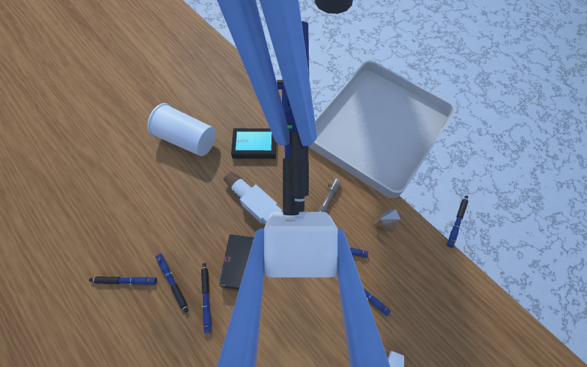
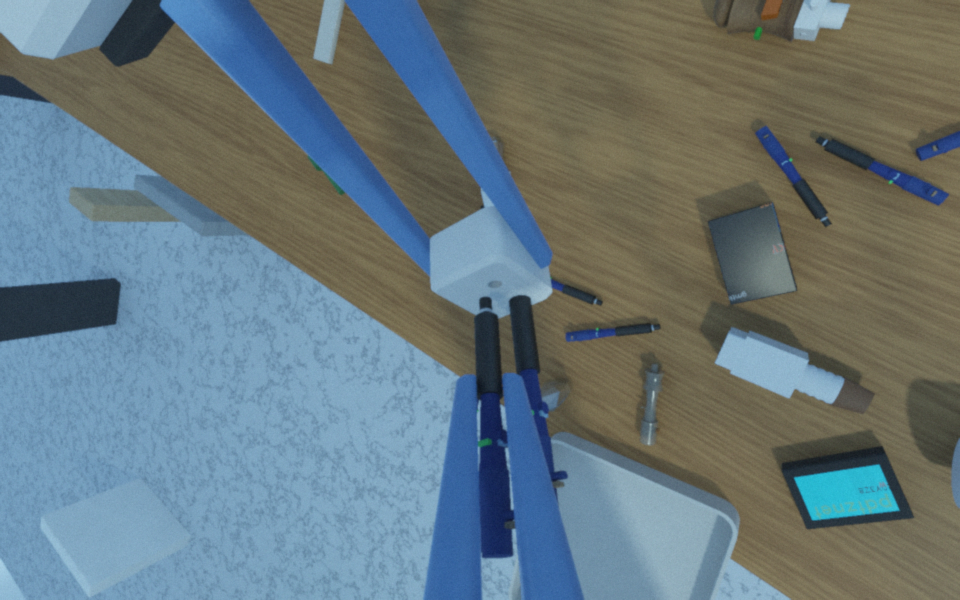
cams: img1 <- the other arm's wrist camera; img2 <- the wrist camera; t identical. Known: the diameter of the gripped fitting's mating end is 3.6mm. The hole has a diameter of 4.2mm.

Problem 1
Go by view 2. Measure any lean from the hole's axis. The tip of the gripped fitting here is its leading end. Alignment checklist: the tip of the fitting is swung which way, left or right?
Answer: right

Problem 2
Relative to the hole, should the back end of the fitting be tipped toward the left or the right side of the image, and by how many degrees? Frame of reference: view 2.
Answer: Toward the right side, 2 degrees

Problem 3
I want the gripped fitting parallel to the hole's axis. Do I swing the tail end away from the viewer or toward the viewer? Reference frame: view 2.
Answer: Away

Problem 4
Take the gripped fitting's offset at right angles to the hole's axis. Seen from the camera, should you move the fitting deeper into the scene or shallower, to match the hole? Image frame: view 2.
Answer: Shallower

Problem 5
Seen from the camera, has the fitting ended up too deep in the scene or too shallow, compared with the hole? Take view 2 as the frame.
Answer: Too deep

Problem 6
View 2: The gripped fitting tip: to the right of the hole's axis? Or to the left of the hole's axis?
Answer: Left

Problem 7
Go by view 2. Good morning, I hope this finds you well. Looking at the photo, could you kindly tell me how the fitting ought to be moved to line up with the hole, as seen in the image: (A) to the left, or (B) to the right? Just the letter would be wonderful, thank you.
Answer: B
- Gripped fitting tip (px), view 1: (299, 210)
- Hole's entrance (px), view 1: (290, 220)
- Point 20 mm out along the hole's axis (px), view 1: (290, 167)
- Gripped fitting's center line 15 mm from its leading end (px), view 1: (299, 171)
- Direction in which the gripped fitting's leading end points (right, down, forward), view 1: [0.01, 0.99, 0.16]
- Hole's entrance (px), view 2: (494, 284)
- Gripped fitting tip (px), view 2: (485, 299)
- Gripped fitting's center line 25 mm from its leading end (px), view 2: (489, 381)
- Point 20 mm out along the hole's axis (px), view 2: (501, 349)
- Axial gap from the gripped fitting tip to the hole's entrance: 3.8 mm
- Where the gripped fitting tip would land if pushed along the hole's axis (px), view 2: (484, 288)
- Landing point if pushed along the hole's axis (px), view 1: (299, 220)

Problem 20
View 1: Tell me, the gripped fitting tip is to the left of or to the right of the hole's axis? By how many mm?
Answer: 3.4 mm right

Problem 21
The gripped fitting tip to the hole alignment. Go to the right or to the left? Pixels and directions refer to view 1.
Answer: Left
